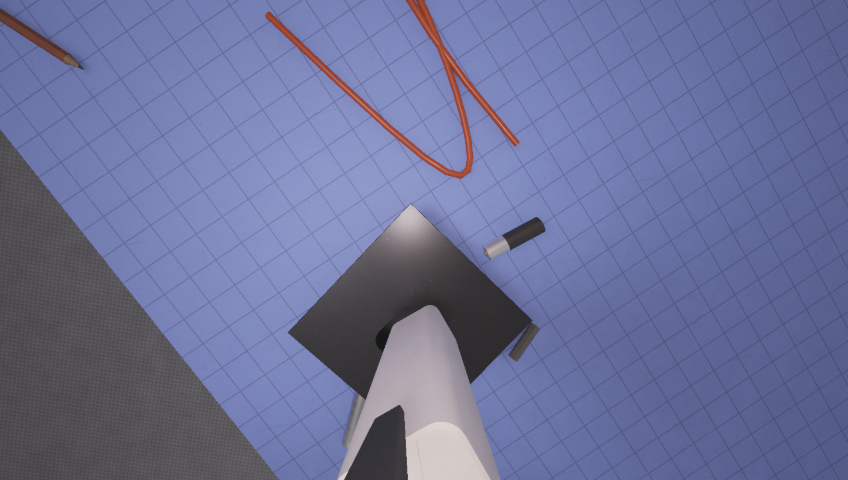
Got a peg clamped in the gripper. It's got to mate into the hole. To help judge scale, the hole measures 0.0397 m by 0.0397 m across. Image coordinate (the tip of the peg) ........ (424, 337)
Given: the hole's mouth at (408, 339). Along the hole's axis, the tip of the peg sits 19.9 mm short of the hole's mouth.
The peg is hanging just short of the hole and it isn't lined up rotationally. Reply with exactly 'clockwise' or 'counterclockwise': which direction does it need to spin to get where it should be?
counterclockwise
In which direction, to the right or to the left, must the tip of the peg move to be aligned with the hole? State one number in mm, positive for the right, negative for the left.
-11
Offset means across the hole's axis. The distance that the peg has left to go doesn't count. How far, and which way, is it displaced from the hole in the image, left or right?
11 mm right
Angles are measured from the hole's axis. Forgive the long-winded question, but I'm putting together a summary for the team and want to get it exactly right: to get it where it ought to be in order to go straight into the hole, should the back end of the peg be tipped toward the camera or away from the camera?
Away
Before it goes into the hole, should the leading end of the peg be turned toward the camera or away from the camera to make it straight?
toward
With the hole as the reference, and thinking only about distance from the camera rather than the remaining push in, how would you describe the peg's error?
Closer to the camera than the target
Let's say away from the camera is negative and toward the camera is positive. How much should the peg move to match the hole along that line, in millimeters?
-9 mm
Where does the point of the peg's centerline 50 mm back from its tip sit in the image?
(424, 368)
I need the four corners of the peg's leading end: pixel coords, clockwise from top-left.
(389, 328), (433, 303), (458, 346), (414, 371)
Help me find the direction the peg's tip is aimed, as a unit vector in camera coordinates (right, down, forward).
[0.00, 0.00, 1.00]
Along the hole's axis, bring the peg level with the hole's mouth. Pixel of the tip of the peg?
(422, 326)
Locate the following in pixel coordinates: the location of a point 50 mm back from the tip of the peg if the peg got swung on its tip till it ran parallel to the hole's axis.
(429, 376)
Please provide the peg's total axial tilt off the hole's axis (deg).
6 degrees
